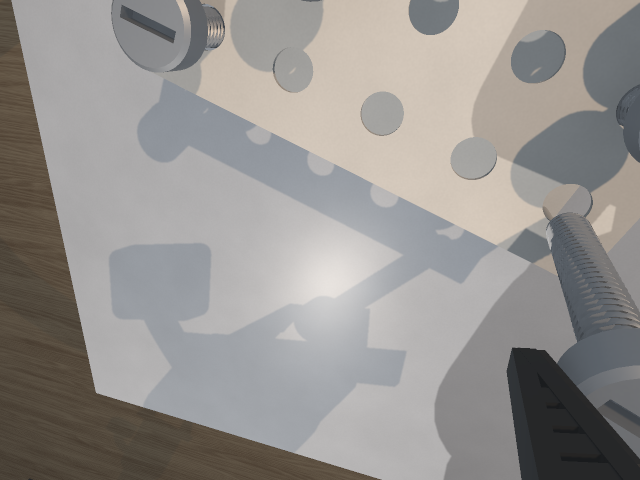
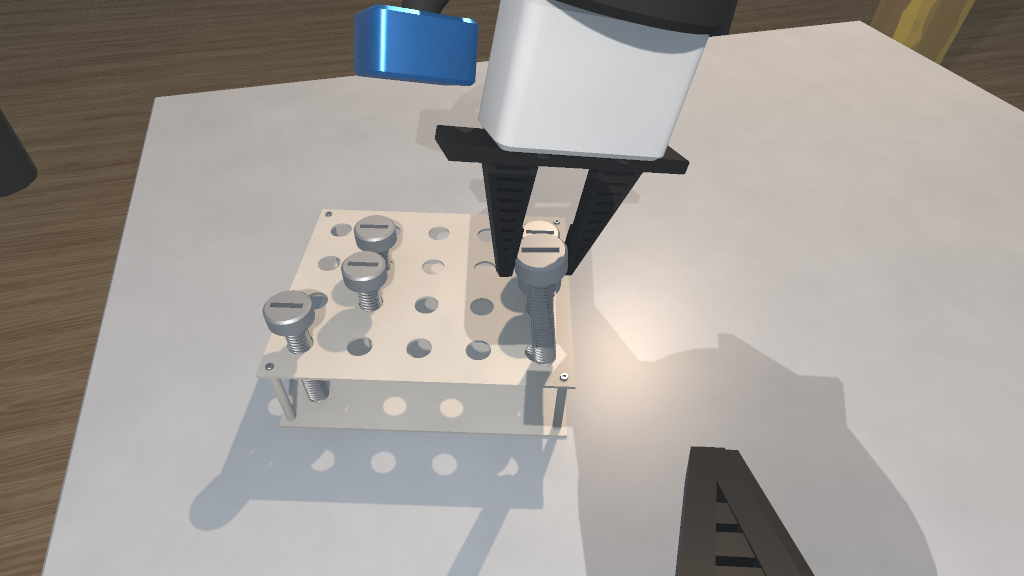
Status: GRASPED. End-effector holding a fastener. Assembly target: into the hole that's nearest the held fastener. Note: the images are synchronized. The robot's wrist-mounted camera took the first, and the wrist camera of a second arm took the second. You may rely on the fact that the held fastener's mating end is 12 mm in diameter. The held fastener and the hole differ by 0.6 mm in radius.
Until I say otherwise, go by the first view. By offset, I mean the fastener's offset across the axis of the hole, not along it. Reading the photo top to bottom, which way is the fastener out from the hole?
Toward the bottom

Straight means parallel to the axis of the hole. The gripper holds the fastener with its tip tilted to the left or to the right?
The tip is tilted to the right.
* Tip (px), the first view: [567, 230]
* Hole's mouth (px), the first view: [567, 205]
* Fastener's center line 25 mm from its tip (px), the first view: [584, 270]
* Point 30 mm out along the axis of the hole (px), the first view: [601, 249]
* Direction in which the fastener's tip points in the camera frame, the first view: [0.35, -0.39, 0.85]
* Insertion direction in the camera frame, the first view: [0.26, -0.41, 0.88]
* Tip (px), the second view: [544, 356]
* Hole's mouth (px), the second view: [537, 352]
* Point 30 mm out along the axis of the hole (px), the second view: [541, 313]
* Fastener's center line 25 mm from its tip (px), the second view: [543, 325]
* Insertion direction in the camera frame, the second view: [-0.03, 0.70, 0.71]
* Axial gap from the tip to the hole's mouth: 3.6 mm
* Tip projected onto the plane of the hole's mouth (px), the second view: [544, 361]
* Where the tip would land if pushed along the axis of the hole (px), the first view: [564, 225]
